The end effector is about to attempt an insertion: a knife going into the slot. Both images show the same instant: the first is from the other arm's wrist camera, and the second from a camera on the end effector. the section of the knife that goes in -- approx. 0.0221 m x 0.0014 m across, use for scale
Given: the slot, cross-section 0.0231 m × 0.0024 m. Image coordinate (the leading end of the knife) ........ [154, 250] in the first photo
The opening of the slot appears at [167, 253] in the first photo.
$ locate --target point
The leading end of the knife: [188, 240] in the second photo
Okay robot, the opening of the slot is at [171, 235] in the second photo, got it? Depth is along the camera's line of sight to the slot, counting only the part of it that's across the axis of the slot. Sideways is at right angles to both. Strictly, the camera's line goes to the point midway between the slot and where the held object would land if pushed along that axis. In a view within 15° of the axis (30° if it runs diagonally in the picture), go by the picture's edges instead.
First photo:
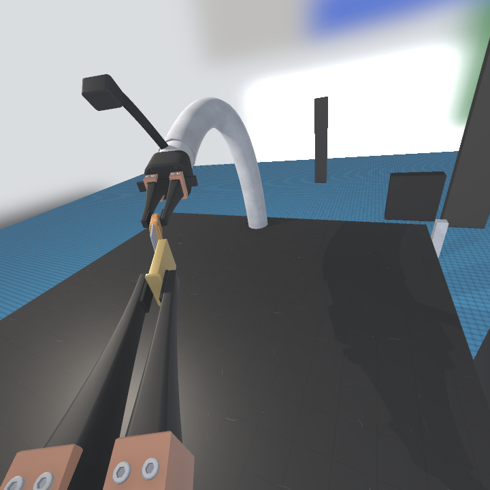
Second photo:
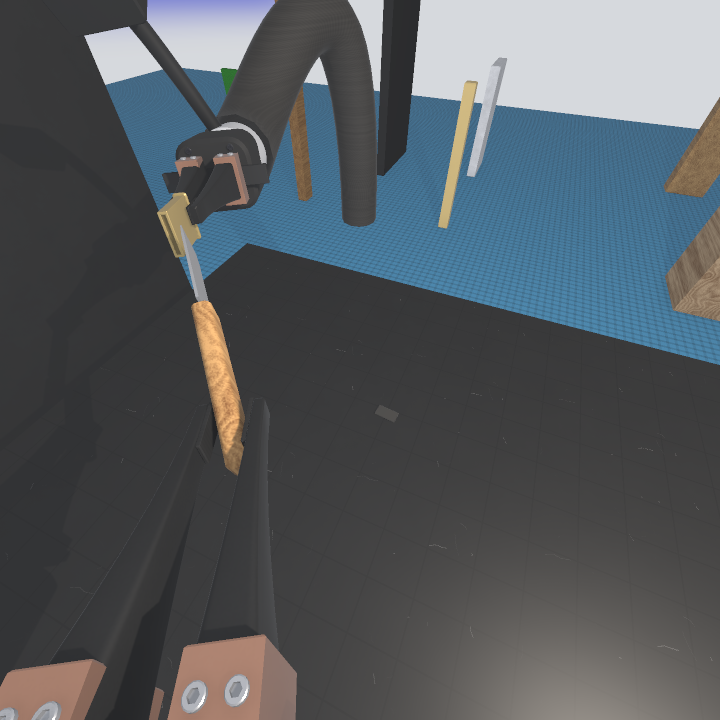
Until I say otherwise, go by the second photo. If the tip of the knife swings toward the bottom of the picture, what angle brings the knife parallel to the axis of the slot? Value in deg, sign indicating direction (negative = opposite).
20.1
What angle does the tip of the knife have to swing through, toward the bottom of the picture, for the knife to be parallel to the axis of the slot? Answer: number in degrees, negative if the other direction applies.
20.1
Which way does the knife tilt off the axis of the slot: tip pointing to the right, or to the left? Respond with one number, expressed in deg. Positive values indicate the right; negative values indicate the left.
-16.7
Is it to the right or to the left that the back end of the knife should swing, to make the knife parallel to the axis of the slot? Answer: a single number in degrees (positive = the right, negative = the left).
-16.7
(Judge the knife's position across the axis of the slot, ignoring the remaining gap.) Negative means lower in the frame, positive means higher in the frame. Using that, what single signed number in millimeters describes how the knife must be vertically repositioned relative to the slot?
+0.8 mm
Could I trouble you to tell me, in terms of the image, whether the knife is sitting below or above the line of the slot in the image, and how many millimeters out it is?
Below, 0.8 mm
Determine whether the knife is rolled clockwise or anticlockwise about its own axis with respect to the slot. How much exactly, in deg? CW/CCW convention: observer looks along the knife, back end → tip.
0.0°
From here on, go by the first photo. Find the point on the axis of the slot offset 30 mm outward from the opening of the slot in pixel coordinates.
[173, 228]
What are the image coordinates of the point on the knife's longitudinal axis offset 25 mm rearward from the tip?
[155, 242]
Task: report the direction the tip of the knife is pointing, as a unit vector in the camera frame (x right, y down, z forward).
[0.32, 0.25, -0.91]
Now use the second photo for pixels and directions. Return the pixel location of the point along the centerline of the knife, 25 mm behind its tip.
[195, 271]
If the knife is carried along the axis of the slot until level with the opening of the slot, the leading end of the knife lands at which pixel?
[191, 236]
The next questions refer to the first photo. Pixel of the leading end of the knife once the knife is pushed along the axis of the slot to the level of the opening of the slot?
[152, 256]
